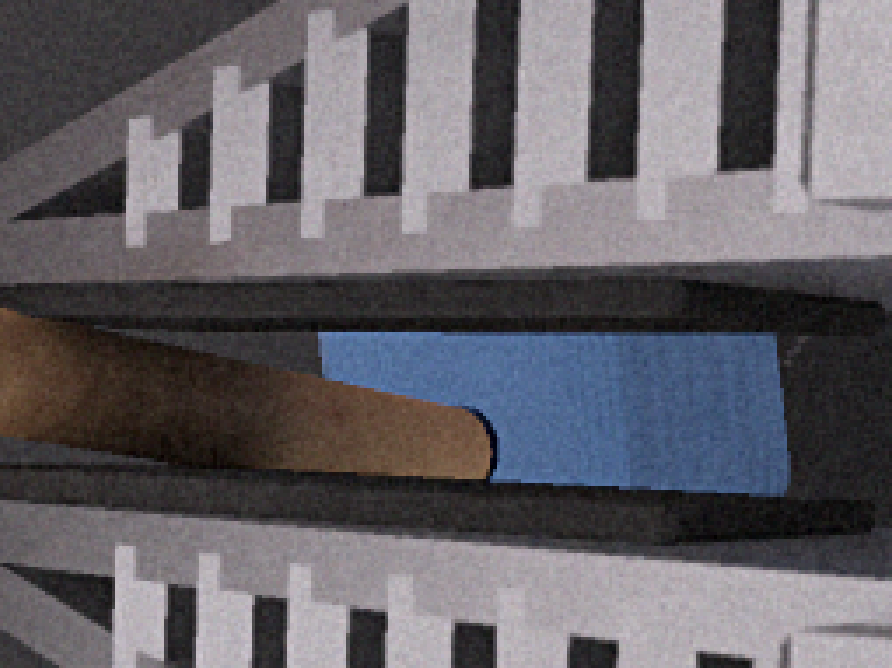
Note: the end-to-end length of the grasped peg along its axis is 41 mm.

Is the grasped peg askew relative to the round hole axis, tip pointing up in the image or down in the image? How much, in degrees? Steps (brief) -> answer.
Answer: Tip at [447, 456]
20 mm back along its center line: [173, 404]
If it were straight, that would be at [170, 456]
The difference has a component of 52.0 px up in the image
At about 25.02 px/mm, that's 52.0 / 25.02 = 2.1 mm
Its tail end leans asin(2.1 / 20) = 6° that way, so its tip points down in the image
Answer: 6° down

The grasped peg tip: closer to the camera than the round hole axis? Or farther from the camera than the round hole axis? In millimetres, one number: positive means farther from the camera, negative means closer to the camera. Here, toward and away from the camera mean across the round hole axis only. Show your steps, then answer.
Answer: Tip at [447, 456], round hole at [459, 450]
Gap along the axis ≈ 14.0 mm
Pushed straight in, it lands at [599, 456]
Its miss has a component of 140.0 px closer to the camera
Scale that way ≈ 16.75 px/mm
Offset = 140.0 / 16.75 = 8.4 mm
Answer: -8.4

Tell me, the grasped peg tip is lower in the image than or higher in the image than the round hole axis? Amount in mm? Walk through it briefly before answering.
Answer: Tip at [447, 456], round hole at [459, 450]
Gap along the axis ≈ 14.0 mm
Pushed straight in, it lands at [599, 456]
Its miss has a component of 5.8 px down in the image
Scale that way ≈ 19.25 px/mm
Offset = 5.8 / 19.25 = 0.3 mm
Answer: 0.3 mm lower

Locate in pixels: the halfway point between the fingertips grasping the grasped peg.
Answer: [53, 394]

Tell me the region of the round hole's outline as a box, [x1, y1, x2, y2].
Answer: [421, 404, 499, 496]

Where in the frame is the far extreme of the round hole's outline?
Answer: [421, 450]

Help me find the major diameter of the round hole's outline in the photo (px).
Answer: 92

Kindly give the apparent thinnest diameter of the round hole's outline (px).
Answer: 78

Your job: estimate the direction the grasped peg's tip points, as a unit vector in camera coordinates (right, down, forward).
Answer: [0.66, 0.09, 0.74]

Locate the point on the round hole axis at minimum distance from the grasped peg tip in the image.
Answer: [302, 450]
